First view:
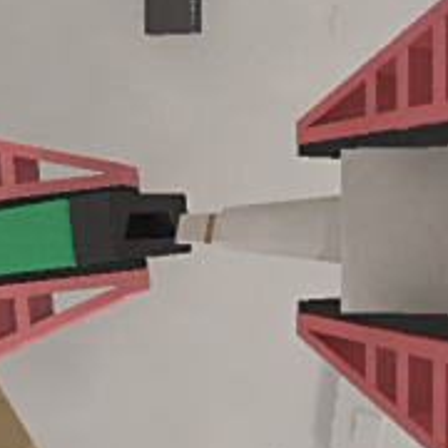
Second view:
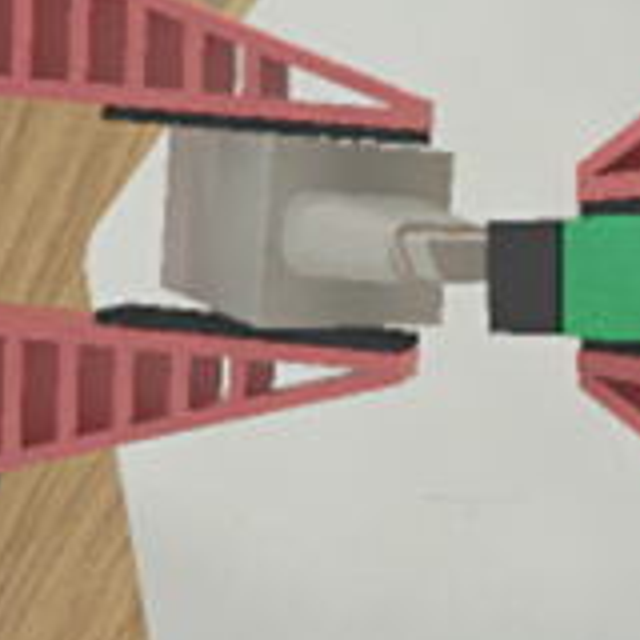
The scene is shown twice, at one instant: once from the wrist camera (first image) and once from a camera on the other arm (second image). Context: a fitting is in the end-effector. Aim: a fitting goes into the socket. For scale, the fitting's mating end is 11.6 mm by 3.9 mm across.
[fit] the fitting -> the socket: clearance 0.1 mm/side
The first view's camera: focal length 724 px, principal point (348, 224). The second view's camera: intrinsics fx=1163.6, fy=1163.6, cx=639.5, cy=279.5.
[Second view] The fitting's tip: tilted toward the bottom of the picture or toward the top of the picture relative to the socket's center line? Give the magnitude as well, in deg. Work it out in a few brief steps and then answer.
Tip at (478, 261)
50 mm back along its center line: (262, 214)
If it were straight, that would be at (159, 263)
The difference has a component of 50.8 px toward the top of the picture
At about 8.37 px/mm, that's 50.8 / 8.37 = 6.1 mm
Its rear end leans asin(6.1 / 50) = 7° that way, so its tip points toward the bottom of the picture
Answer: down, 7 deg
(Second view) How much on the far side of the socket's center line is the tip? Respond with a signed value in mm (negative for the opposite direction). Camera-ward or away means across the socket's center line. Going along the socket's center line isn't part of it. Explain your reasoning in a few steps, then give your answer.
The second view: tip at (478, 261), socket at (552, 275)
The first view: tip at (191, 227), socket at (152, 224)
Let g be the gap along the axis, d the offset away from the second view's camera, and s the offset downward in the second view
s ≈ -1.3 mm
In the second view it looks 6.7 mm out along the axis: 0.77 g - 0.64 d - 0.01 s = 6.7
In the first view it looks 5.1 mm out along the axis: 0.77 g + 0.63 d + 0.04 s = 5.1
Solving: g = 7.7 mm, d = -1.2 mm
Answer: -1.2
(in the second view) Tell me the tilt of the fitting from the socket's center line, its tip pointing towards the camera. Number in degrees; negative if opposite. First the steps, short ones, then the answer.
Tip at (478, 261)
50 mm back along its center line: (262, 214)
If it were straight, that would be at (159, 263)
The difference has a component of 92.6 px further from the camera
At about 7.34 px/mm, that's 92.6 / 7.34 = 12.6 mm
Its rear end leans asin(12.6 / 50) = 15° that way, so its tip points nearer to the camera
Answer: 15
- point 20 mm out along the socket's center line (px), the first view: (271, 207)
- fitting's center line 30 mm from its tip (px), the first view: (406, 228)
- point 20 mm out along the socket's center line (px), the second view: (394, 275)
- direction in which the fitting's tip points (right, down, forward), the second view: [0.64, 0.13, -0.76]
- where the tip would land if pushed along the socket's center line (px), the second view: (543, 260)
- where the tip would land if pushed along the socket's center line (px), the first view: (148, 233)
